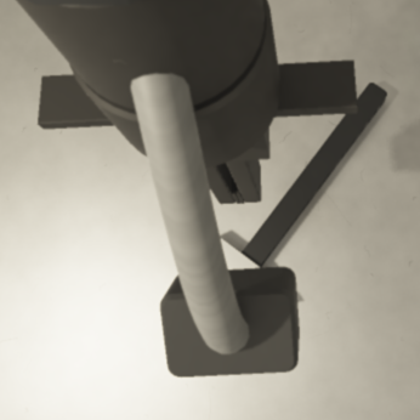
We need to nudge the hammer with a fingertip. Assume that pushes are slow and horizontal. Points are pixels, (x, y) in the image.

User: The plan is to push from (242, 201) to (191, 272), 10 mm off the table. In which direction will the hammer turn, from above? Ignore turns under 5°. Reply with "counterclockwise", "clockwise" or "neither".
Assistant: counterclockwise
